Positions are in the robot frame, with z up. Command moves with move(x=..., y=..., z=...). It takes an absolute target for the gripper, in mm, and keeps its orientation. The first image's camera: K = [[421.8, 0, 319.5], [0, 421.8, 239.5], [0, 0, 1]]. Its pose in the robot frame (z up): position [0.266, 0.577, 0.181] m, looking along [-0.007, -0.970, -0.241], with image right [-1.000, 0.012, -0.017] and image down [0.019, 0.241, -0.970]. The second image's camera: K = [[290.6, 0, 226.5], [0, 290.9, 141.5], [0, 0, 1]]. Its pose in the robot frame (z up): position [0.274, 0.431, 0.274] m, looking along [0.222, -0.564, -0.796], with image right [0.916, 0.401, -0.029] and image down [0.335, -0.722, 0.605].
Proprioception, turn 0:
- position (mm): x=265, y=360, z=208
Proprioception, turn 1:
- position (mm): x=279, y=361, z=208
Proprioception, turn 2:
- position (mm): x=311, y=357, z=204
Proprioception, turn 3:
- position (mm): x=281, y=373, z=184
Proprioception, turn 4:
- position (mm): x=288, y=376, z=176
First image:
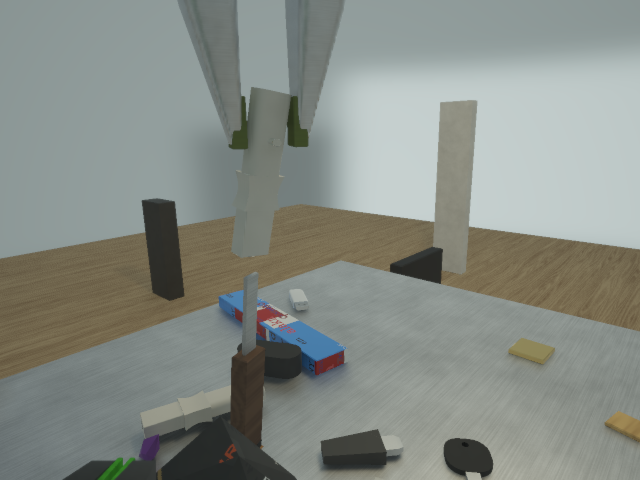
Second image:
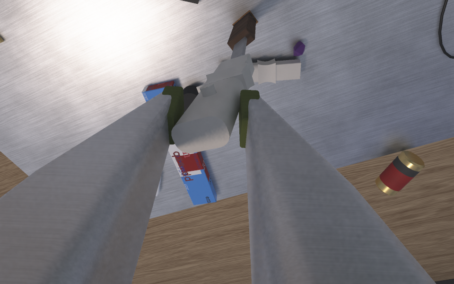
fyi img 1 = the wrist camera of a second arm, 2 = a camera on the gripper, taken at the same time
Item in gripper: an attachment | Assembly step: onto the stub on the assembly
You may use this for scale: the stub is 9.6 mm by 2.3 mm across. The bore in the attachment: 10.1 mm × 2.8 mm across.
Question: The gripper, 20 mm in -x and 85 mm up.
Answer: move(x=268, y=376, z=261)
